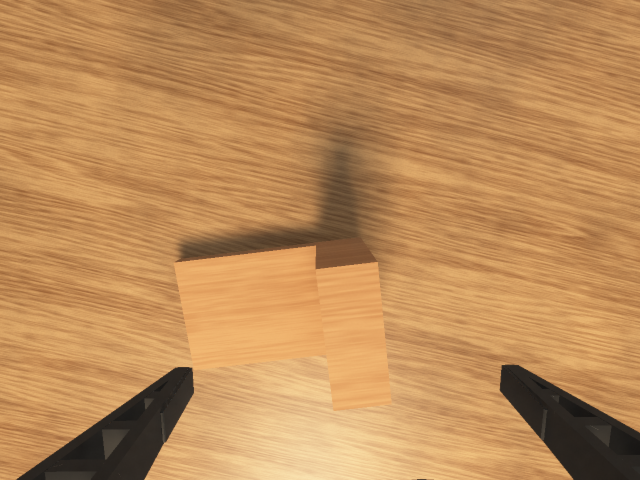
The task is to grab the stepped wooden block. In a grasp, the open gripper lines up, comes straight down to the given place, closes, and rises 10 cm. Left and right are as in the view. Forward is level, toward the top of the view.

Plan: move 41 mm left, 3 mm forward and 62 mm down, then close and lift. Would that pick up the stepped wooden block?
No

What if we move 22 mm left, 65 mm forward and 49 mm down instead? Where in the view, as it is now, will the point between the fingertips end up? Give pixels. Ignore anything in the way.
(287, 175)

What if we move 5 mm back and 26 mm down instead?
(342, 354)
